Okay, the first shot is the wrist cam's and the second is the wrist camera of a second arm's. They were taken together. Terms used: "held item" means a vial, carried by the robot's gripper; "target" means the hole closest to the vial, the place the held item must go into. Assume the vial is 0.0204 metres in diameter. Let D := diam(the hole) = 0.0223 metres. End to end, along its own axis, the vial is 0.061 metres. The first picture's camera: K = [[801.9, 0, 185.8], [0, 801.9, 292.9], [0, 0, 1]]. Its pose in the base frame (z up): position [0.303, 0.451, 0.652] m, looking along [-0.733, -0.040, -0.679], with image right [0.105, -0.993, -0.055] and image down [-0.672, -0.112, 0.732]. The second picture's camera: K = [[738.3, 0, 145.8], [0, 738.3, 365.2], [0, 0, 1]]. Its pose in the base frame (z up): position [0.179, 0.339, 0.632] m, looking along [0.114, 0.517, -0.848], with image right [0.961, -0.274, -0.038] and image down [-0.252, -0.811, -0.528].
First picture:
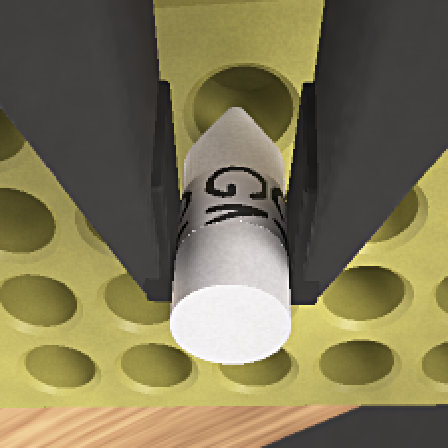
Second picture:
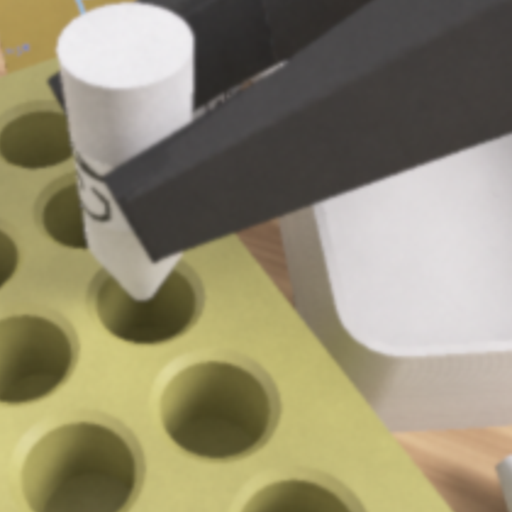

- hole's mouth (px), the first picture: [243, 116]
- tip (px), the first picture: [235, 116]
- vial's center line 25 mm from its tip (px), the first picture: [233, 190]
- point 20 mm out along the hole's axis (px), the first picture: [242, 173]
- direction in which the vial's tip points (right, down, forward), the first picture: [0.06, -0.73, 0.68]
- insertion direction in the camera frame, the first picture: [0.06, -0.73, 0.68]
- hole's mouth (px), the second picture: [145, 296]
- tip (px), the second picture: [142, 290]
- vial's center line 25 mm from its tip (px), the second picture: [136, 210]
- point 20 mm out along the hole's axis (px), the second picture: [141, 234]
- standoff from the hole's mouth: 0 mm
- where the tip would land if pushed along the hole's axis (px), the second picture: [142, 291]
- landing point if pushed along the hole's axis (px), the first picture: [235, 116]
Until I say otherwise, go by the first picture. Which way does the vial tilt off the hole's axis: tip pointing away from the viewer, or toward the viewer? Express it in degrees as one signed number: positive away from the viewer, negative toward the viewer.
0
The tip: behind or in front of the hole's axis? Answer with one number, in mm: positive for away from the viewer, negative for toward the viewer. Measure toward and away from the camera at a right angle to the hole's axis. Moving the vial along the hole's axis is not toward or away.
0
